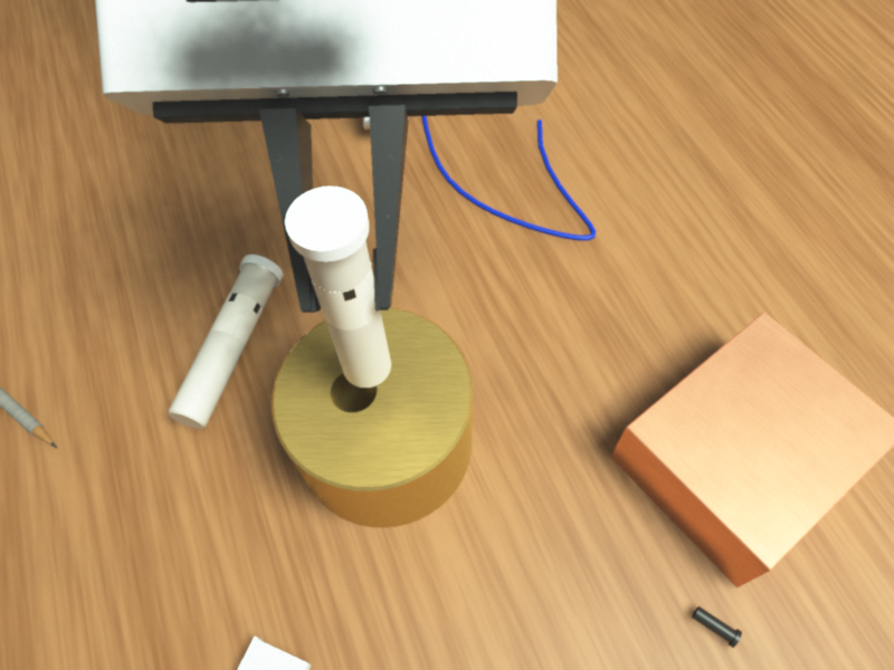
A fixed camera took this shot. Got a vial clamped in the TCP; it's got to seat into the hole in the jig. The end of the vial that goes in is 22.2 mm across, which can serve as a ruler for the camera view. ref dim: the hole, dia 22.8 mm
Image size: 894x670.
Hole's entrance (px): (353, 391)
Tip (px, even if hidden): (367, 366)
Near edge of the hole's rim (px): (359, 411)
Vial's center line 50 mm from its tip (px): (351, 310)
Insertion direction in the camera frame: [0.02, 0.49, 0.87]
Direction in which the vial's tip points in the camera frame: [0.02, 0.49, 0.87]
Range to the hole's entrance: 34.4 cm
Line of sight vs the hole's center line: 26°
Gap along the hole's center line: 2.04 cm
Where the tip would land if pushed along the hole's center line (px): (372, 385)

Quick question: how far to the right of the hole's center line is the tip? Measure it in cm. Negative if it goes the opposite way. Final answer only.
+0.94

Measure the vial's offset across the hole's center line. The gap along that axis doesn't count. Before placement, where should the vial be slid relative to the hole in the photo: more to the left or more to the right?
It should be slid more to the left.

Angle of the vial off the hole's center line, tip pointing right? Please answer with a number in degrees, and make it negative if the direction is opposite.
0

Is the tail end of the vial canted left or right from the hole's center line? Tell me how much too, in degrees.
0°
